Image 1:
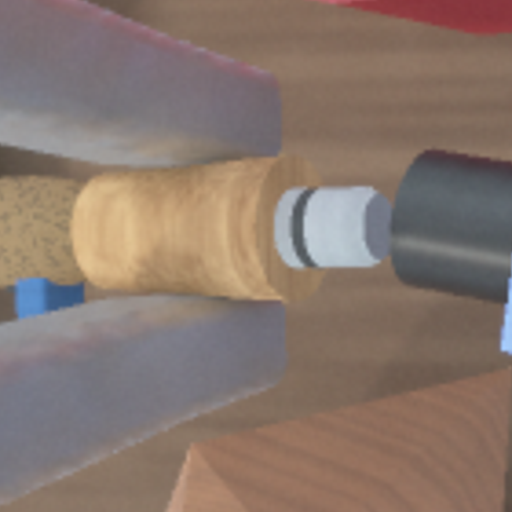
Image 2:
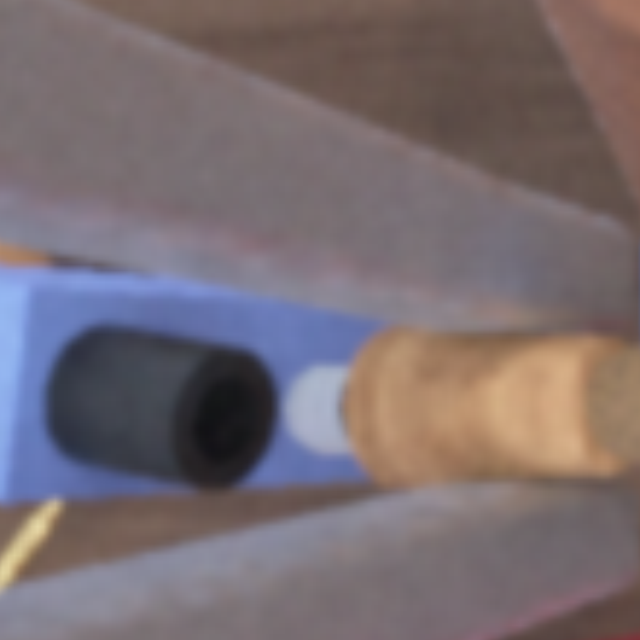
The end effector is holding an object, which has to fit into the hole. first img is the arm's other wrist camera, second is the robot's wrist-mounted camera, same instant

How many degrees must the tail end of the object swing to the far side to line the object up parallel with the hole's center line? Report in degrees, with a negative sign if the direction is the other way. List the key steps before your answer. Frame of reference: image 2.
If it were straight, the object would be seen about 52° from end-on
It's seen about 51° from end-on
Its tail end leans 52 - 51 = 1° to the near side, so its leading end points to the far side
=> 1

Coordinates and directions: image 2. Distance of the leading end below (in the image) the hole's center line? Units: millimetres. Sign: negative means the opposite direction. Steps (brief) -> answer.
Leading end at (311, 409), hole at (226, 419)
Gap along the axis ≈ 6.0 mm
Pushed straight in, it lands at (254, 398)
Its miss has a component of 26.1 px toward the top of the picture
Scale that way ≈ 11.53 px/mm
Offset = 26.1 / 11.53 = 2.3 mm
=> -2.3

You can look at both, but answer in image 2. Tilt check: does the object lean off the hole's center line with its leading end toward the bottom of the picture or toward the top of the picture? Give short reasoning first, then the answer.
Leading end at (311, 409)
30 mm back along its center line: (616, 404)
If it were straight, that would be at (612, 469)
The difference has a component of 63.6 px toward the top of the picture
At about 12.05 px/mm, that's 63.6 / 12.05 = 5.3 mm
Its tail end leans asin(5.3 / 30) = 10° that way, so its leading end points toward the bottom of the picture
=> Down

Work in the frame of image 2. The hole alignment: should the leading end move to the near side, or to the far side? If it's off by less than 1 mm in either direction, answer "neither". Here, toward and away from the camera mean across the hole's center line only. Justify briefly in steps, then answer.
Image 2: leading end at (311, 409), hole at (226, 419)
Image 1: leading end at (379, 227), hole at (424, 218)
Let g be the gap along the axis, d the offset away from image 2's camera, and s the offset downward in image 2
s ≈ -2.3 mm
In image 2 it looks 6.3 mm out along the axis: 0.77 g + 0.64 d = 6.3
In image 1 it looks 3.9 mm out along the axis: 0.9 g - 0.43 d + 0.1 s = 3.9
Solving: g = 5.9 mm, d = 2.7 mm
=> Near side

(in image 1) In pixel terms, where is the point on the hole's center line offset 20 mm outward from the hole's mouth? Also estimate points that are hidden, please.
(234, 183)

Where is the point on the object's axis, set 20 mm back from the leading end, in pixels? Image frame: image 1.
(193, 230)

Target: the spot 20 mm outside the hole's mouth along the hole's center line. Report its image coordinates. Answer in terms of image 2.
(423, 459)

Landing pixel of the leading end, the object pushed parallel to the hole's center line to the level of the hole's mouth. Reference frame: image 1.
(436, 237)

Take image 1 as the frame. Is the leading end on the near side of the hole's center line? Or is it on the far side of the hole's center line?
Far side

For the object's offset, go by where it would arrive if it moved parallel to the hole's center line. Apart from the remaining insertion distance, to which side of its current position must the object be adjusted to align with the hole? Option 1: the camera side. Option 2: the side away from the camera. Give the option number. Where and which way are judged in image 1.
1
